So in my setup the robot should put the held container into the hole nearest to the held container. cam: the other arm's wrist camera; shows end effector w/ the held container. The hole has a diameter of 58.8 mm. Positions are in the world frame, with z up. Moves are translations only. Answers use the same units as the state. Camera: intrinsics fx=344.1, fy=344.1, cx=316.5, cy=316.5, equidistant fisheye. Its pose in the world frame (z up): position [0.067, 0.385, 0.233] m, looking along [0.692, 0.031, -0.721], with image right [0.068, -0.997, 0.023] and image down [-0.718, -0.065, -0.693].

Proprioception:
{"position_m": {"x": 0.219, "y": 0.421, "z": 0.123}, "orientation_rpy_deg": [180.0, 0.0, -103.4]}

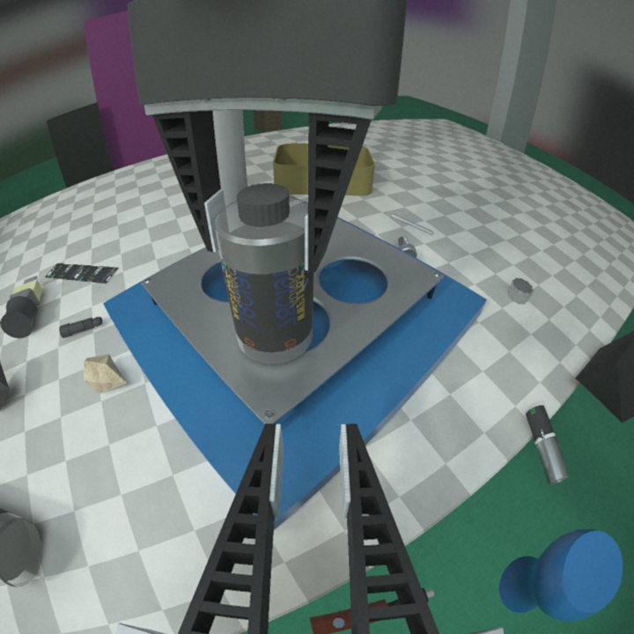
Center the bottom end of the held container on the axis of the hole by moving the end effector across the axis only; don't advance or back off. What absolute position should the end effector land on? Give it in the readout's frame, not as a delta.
{"x": 0.234, "y": 0.412, "z": 0.123}

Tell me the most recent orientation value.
[180.0, 0.0, -103.4]
